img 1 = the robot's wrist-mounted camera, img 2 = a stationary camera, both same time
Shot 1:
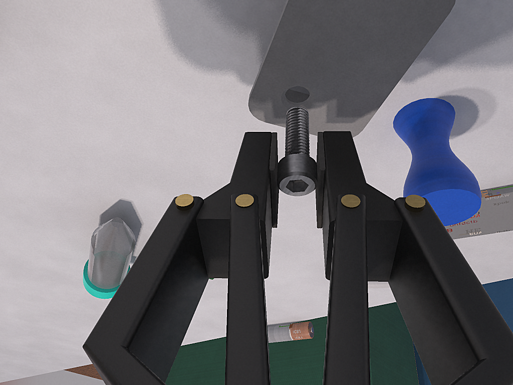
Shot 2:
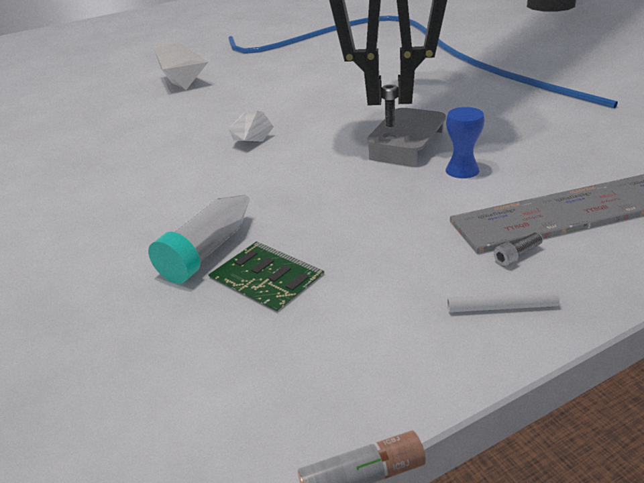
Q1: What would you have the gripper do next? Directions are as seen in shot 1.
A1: It's lined up and straight, so slide it straight in.
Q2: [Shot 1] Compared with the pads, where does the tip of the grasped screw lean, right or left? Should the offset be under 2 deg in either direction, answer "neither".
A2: neither
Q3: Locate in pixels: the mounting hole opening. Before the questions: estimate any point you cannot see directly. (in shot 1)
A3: (297, 98)
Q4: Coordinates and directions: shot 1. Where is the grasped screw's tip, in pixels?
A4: (297, 114)
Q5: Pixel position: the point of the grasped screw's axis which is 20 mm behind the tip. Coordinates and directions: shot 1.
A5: (297, 158)
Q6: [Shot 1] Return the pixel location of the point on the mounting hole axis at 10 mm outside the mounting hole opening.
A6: (297, 118)
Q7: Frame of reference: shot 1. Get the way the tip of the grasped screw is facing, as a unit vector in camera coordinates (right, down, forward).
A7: [0.06, -0.81, 0.58]
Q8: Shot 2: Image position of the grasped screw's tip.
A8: (390, 125)
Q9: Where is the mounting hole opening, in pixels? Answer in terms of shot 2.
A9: (390, 135)
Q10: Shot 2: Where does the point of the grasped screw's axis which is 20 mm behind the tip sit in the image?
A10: (389, 100)
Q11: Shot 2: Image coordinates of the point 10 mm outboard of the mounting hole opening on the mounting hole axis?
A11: (390, 123)
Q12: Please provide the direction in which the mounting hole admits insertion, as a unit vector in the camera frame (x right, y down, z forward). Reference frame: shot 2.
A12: [0.08, 0.82, 0.57]
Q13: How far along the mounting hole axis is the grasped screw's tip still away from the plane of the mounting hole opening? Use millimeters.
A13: 8 mm
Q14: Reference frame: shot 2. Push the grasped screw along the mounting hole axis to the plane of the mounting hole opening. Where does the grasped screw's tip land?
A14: (390, 135)
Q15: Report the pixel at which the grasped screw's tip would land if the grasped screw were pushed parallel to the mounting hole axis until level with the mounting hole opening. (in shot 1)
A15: (297, 97)
